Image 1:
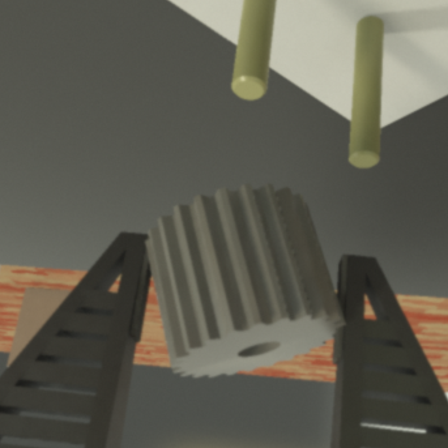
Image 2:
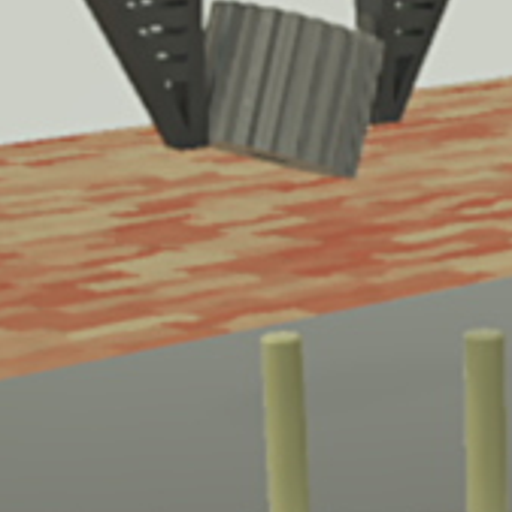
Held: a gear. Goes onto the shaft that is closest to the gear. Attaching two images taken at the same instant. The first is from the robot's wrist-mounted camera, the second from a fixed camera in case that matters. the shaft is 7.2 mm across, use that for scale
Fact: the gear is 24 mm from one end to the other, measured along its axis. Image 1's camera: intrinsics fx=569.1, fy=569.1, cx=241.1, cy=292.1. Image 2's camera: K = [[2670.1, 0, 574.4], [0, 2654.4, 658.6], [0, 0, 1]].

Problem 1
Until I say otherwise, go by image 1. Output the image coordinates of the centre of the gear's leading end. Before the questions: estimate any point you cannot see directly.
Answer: (227, 230)
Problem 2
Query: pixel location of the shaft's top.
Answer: (248, 90)
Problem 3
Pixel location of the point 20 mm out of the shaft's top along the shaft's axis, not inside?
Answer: (238, 176)
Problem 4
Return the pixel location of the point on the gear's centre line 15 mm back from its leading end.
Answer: (247, 304)
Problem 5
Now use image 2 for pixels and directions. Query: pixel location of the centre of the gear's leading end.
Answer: (268, 157)
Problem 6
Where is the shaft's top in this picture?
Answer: (281, 335)
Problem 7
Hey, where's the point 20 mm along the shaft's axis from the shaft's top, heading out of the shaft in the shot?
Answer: (276, 223)
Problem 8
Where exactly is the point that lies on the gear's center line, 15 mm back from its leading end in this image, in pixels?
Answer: (287, 72)
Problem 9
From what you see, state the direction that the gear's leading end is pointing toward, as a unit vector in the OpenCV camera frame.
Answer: [-0.23, 0.97, 0.09]
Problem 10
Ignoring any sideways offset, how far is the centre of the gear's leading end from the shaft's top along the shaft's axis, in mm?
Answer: 32 mm
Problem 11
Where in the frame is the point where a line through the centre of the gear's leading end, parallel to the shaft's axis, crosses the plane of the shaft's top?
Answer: (277, 336)
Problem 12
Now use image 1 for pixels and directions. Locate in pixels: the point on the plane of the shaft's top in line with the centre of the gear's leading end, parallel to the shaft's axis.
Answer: (245, 89)
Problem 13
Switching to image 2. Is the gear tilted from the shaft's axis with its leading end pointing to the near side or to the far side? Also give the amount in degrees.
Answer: 13 degrees to the near side
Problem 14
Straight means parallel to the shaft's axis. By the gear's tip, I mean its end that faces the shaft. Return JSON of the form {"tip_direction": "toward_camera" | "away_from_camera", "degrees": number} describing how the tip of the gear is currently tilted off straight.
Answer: {"tip_direction": "toward_camera", "degrees": 13}
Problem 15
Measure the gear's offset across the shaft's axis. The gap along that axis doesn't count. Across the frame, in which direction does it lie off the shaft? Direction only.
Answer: left
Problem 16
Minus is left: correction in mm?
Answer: 1 mm
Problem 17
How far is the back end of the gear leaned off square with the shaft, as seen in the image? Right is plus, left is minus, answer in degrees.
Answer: 15°
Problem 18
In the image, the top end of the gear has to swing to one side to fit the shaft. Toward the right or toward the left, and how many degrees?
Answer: Toward the left, 15°
